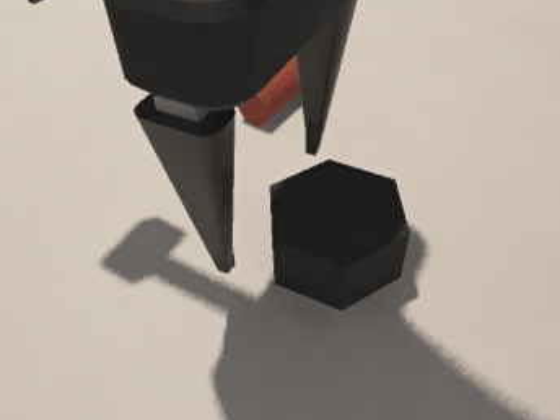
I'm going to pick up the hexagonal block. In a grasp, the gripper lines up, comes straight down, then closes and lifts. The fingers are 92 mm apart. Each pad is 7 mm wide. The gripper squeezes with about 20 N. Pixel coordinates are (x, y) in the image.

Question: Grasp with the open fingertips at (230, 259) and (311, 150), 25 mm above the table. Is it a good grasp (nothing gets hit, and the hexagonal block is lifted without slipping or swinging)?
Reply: No.
